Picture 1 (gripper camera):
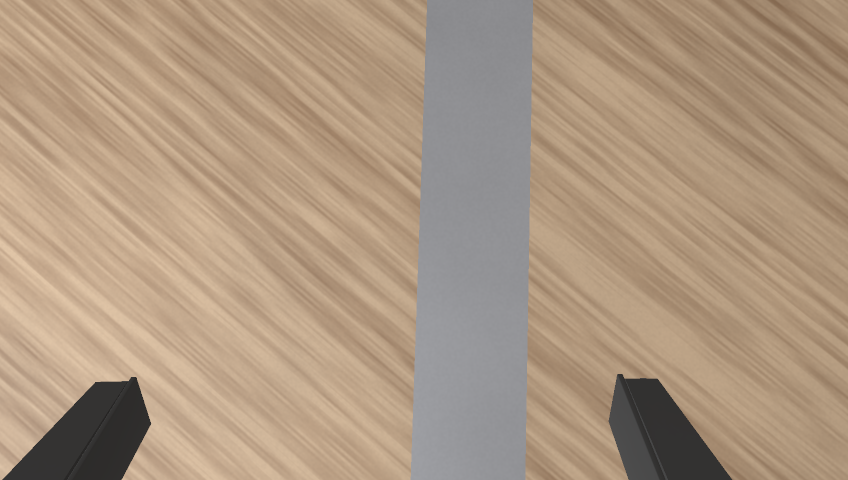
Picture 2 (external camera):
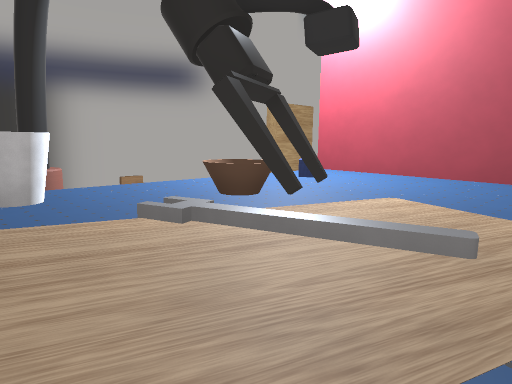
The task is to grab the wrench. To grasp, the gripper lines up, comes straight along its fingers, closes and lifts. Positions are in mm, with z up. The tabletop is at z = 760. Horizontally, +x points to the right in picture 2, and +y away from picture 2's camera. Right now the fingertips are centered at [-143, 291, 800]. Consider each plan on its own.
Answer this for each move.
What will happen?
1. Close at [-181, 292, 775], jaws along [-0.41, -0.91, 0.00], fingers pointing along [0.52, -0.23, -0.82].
It's held firmly, and lifts cleanly.
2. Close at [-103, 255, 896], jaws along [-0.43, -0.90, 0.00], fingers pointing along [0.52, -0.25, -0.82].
The fingers miss it, and close on air.
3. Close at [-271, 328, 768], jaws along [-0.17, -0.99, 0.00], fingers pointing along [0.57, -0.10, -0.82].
It swings in the fingers, since they grip too far from its center of mass.
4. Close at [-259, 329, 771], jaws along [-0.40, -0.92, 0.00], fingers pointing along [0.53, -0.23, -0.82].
It swings in the fingers, since they grip too far from its center of mass.
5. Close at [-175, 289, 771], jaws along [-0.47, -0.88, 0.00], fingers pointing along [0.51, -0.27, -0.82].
It's held firmly, and lifts cleanly.
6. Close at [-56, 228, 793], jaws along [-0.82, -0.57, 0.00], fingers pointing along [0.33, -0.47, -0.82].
The fingers miss it, and close on air.
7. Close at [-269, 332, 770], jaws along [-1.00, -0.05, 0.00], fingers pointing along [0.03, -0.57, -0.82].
A finger hits the wrench on the way in.
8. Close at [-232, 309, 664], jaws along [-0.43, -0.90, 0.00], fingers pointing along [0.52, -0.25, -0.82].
A finger hits the table on the way in.
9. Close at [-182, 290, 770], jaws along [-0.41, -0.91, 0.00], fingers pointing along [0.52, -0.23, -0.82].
It's held firmly, and lifts cleanly.
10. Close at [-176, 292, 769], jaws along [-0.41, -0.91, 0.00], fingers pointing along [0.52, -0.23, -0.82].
It's held firmly, and lifts cleanly.
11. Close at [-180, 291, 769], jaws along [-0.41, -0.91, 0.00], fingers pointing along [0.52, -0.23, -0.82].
It's held firmly, and lifts cleanly.
